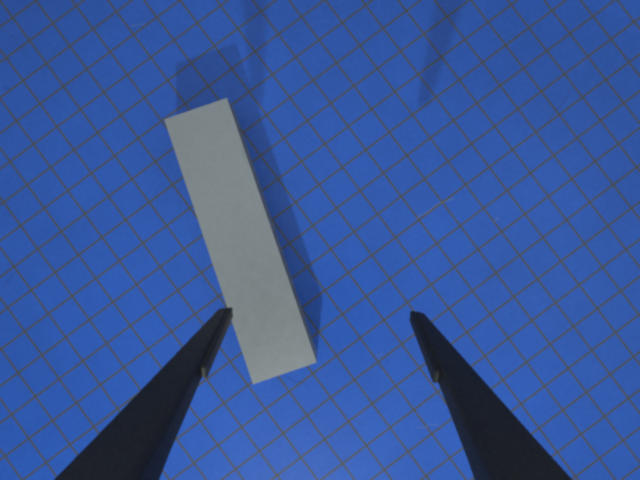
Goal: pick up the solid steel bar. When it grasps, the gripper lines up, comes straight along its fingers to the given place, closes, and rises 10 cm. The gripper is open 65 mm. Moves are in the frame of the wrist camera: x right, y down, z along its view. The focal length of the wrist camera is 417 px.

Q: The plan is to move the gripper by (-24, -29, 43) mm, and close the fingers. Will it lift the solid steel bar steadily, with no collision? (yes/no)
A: yes
